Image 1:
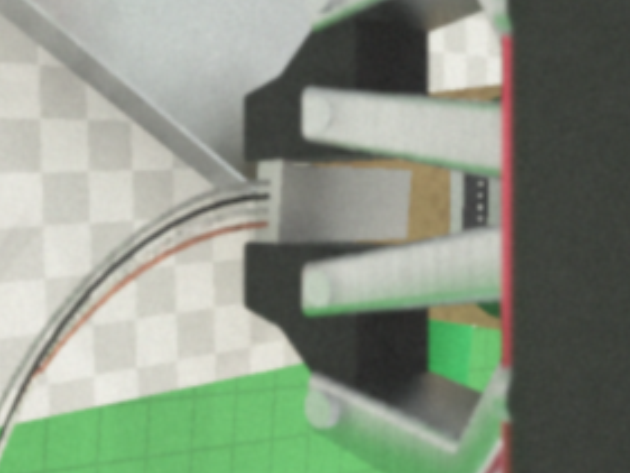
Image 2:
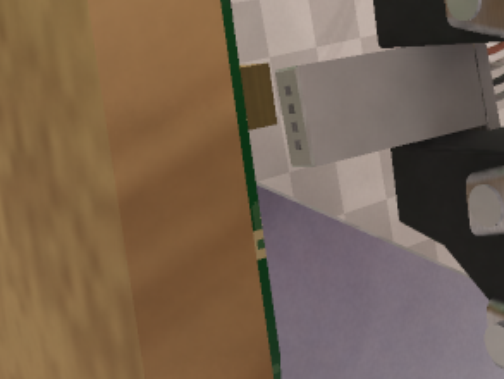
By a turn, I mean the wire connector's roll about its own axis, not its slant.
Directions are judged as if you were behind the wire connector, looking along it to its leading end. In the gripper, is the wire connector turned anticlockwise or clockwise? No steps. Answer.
clockwise

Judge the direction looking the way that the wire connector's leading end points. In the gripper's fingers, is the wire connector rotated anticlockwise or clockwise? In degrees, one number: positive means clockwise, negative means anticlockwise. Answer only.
5
